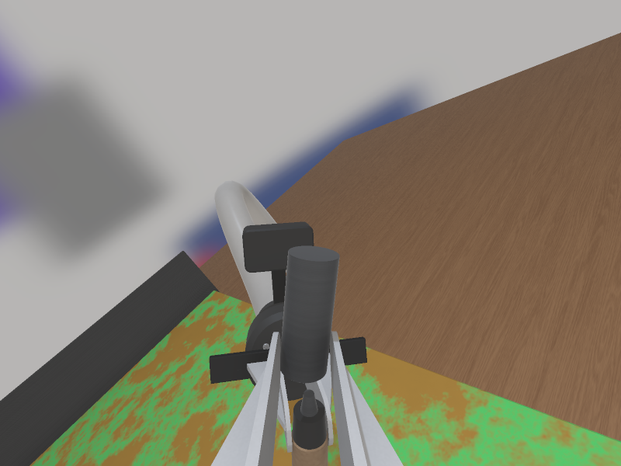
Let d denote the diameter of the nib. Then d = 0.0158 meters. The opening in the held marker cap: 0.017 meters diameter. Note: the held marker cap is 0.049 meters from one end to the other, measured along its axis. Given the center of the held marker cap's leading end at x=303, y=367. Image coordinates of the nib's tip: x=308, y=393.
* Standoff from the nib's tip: 18 mm
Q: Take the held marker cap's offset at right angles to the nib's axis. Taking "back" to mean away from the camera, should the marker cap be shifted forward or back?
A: back
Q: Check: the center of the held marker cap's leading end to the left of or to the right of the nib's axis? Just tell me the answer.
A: Left
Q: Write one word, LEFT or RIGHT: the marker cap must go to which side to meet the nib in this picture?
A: RIGHT
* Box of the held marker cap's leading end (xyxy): [279, 352, 326, 383]
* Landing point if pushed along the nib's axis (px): x=303, y=403
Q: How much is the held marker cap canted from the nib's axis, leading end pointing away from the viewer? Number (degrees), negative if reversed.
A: -2
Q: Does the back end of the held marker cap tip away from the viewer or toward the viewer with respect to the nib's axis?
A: Away
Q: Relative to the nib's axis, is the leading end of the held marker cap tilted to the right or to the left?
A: Left
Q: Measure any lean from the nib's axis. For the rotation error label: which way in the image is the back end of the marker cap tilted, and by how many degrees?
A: Right, 6°
